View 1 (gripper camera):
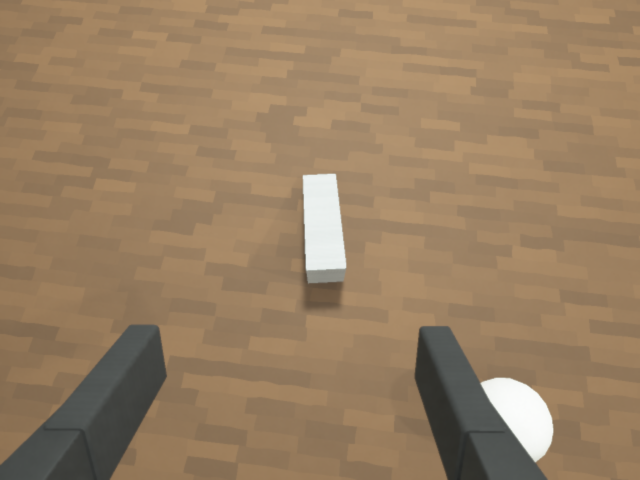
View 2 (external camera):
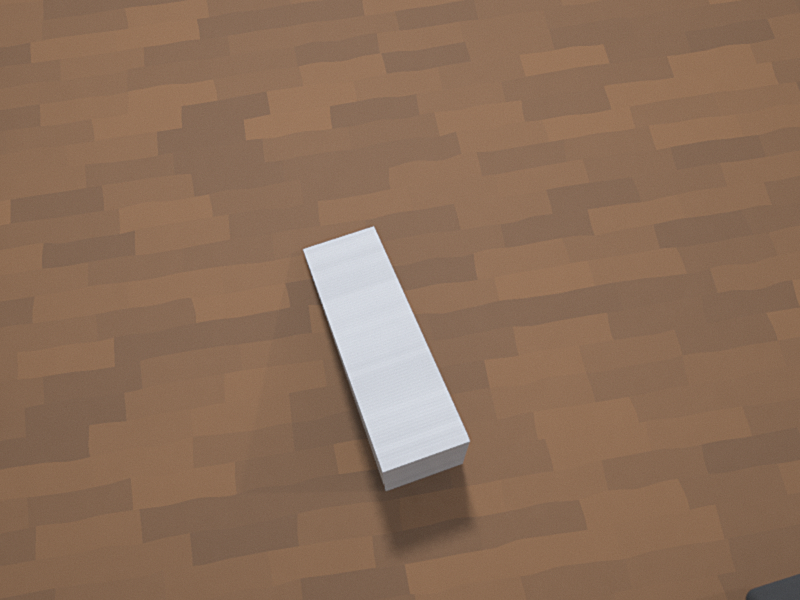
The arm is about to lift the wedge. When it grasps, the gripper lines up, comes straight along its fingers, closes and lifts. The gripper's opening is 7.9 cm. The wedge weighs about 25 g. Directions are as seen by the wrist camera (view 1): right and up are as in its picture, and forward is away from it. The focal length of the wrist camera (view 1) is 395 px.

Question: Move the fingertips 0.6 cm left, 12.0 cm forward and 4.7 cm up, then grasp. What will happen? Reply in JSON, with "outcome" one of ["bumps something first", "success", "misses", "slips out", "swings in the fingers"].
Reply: {"outcome": "success"}

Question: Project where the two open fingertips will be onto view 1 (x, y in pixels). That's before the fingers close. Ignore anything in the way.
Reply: (231, 220) and (359, 220)
